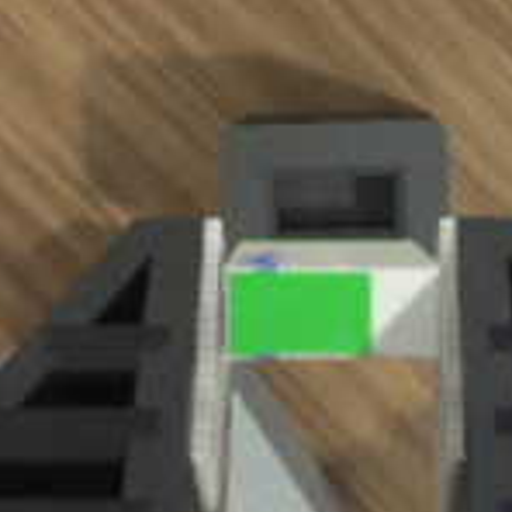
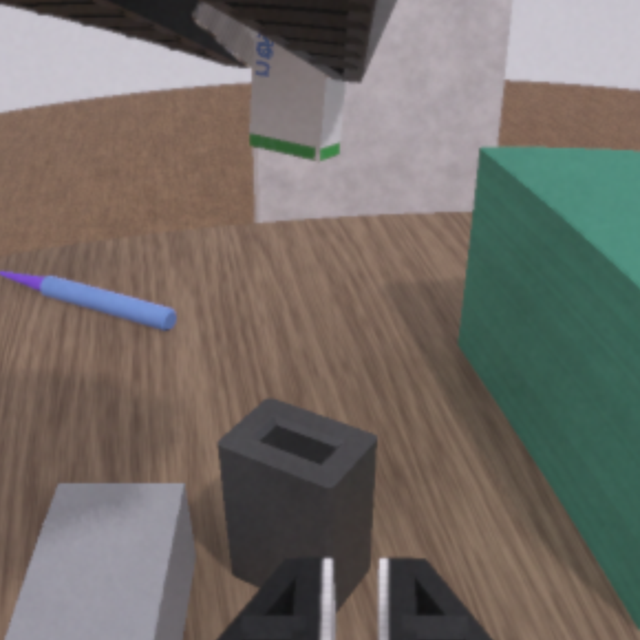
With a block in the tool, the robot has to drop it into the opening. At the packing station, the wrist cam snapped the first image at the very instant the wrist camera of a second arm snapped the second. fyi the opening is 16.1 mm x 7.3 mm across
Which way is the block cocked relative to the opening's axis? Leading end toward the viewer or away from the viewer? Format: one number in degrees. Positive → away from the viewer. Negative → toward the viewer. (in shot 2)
-2
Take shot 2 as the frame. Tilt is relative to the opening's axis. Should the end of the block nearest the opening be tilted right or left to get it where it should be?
right
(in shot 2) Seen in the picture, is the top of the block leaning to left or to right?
right
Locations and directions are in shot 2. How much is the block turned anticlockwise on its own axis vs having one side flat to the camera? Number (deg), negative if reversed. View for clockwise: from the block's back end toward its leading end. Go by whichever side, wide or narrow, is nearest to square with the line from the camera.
-34
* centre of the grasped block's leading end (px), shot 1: (326, 275)
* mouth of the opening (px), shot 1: (335, 203)
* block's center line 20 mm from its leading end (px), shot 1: (330, 297)
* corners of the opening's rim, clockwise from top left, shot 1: (273, 178), (394, 174), (396, 228), (275, 232)
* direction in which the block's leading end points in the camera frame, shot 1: [-0.03, -0.04, 1.00]
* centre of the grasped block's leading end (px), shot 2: (293, 150)
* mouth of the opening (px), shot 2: (297, 439)
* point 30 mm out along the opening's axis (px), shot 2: (295, 322)
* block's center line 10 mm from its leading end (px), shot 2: (297, 98)
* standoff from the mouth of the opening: 66.4 mm
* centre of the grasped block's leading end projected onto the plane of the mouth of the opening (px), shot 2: (297, 439)
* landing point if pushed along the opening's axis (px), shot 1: (335, 203)
